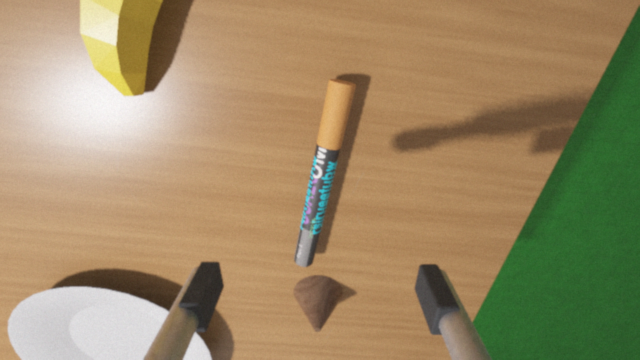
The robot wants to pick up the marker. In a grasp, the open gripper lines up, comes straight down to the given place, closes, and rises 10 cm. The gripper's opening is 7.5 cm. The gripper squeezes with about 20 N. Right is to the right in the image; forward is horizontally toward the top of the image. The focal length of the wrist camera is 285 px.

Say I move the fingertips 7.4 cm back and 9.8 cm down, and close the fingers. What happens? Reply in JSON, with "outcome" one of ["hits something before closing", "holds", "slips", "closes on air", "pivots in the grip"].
{"outcome": "holds"}

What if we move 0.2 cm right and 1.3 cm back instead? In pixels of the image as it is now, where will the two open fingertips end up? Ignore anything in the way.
[232, 298] and [416, 301]

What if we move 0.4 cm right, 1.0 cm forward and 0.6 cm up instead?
[224, 264] and [437, 267]

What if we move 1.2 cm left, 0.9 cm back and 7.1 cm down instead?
[241, 199] and [361, 200]

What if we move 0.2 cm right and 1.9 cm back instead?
[234, 307] and [415, 309]

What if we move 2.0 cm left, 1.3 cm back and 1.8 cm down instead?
[196, 264] and [357, 266]

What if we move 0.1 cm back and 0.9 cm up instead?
[214, 294] and [423, 297]

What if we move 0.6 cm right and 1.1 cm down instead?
[243, 255] and [422, 257]
